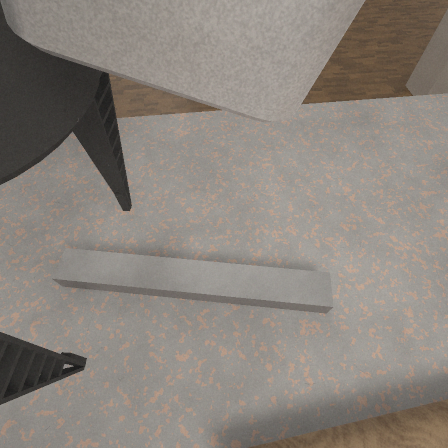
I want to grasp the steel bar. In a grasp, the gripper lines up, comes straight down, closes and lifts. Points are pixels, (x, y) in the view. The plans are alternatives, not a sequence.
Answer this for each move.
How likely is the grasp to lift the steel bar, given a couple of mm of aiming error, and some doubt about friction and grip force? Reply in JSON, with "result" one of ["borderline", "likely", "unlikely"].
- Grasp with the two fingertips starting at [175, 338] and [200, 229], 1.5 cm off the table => {"result": "borderline"}
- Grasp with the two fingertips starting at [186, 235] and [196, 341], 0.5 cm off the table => {"result": "likely"}
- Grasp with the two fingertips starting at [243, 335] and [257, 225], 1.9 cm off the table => {"result": "unlikely"}
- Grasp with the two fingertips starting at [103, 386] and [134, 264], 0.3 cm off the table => {"result": "unlikely"}
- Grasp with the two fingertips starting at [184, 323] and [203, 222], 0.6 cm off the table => {"result": "likely"}
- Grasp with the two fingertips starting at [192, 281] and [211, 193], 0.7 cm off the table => {"result": "unlikely"}
